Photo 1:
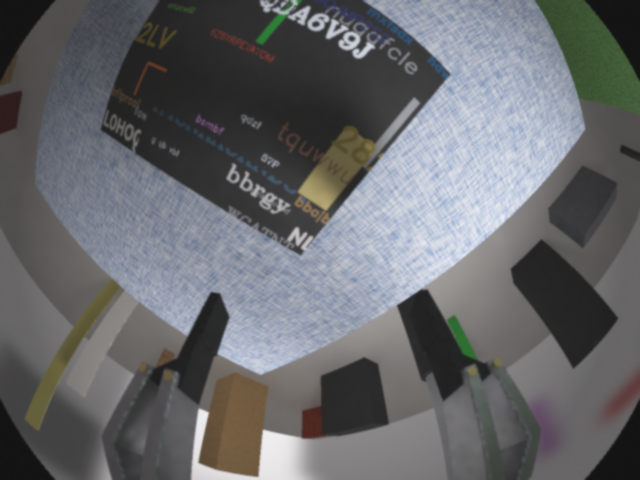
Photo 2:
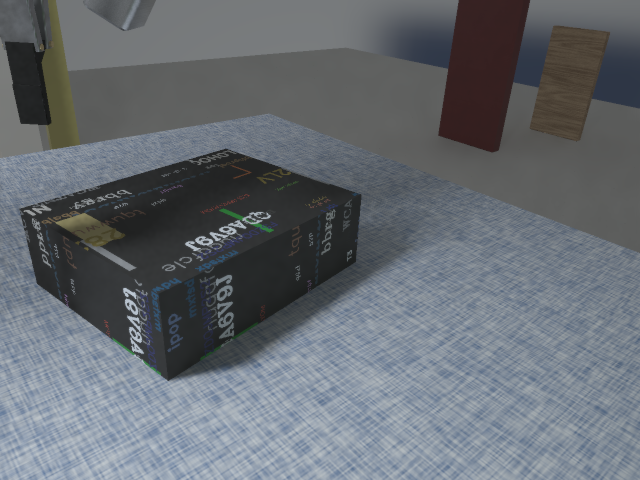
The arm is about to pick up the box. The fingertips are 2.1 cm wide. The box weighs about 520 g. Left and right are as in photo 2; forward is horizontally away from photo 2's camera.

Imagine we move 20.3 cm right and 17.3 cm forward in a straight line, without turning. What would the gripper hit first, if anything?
Nothing
